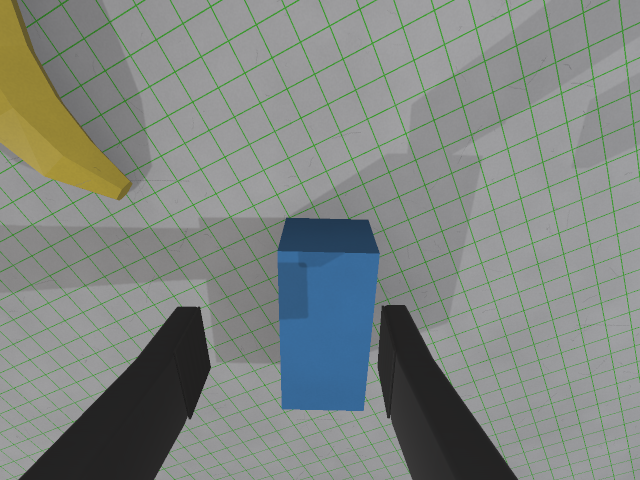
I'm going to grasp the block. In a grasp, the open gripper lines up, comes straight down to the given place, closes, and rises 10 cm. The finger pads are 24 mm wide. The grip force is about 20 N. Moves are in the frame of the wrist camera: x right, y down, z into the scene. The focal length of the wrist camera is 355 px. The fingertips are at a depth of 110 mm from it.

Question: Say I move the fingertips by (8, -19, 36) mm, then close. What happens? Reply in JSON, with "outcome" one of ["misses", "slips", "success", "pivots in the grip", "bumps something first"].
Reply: {"outcome": "success"}
